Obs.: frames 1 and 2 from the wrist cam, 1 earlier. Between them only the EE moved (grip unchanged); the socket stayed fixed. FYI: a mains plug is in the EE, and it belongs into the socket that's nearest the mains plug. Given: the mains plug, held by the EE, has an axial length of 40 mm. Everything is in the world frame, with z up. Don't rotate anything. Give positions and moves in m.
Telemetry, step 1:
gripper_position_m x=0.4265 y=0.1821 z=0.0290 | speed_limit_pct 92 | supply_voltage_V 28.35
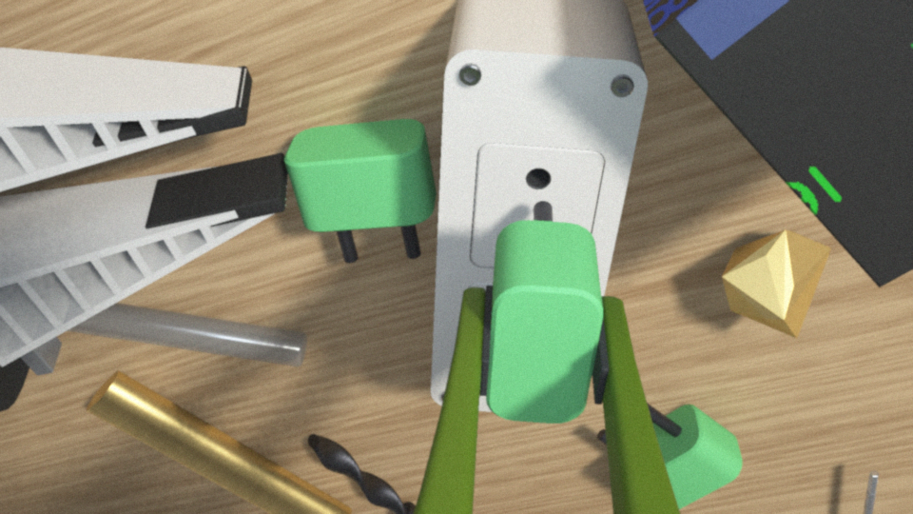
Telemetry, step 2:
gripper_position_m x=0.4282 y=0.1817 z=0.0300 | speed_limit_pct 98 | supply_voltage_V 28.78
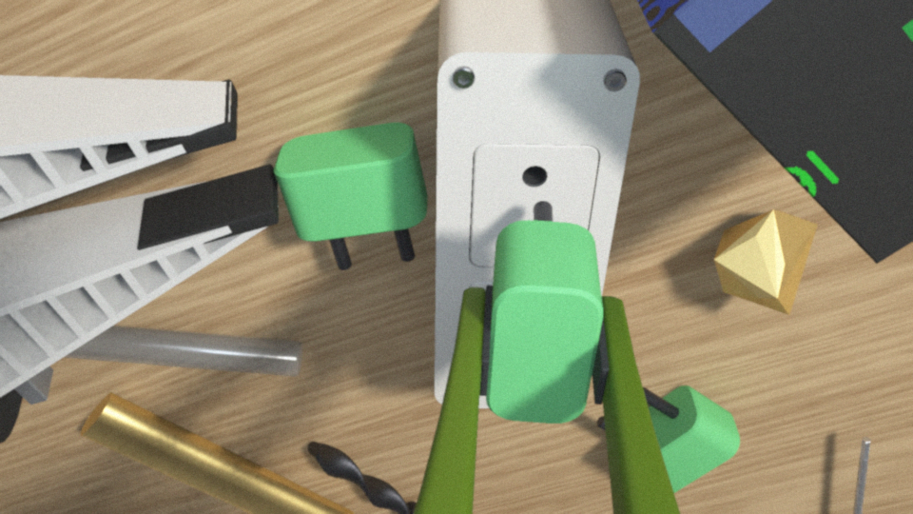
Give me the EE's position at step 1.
x=0.4265 y=0.1821 z=0.0290
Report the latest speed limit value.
98%
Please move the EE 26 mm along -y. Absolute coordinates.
x=0.4282 y=0.1557 z=0.0300
